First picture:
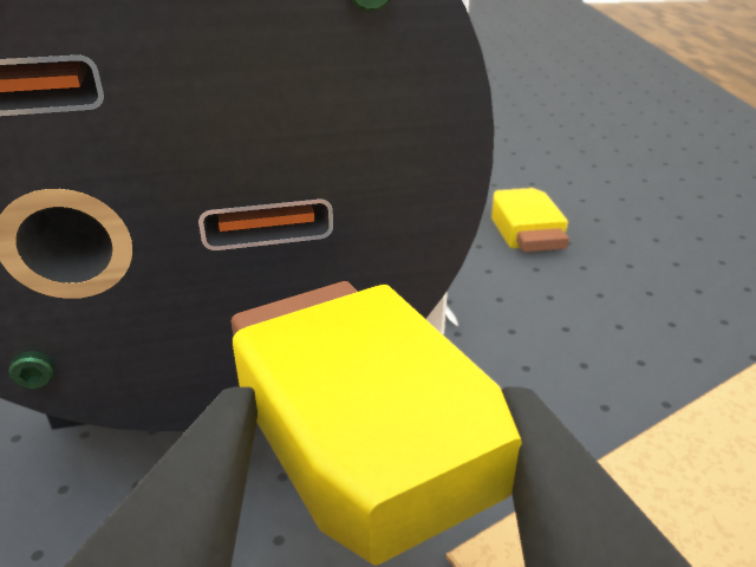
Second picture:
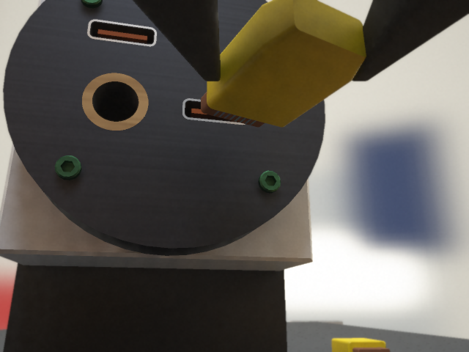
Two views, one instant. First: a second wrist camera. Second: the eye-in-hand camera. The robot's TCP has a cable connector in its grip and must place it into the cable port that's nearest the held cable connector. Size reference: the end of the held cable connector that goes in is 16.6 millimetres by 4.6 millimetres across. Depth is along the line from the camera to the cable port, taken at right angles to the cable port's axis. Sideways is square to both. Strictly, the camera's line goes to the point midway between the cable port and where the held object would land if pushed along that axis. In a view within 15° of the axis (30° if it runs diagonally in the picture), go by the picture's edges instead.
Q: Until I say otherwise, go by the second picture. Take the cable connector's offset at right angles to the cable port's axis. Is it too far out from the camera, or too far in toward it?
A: Too far in toward the camera, 5 mm.

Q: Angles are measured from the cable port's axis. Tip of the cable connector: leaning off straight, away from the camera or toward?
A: Toward

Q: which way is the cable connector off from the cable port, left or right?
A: right

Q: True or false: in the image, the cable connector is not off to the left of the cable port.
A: True

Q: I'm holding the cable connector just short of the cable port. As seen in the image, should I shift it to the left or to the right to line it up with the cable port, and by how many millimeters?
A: To the left, 4 mm

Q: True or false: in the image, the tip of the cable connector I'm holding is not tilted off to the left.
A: False

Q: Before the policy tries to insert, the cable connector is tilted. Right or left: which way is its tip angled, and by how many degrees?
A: Left, 15 degrees
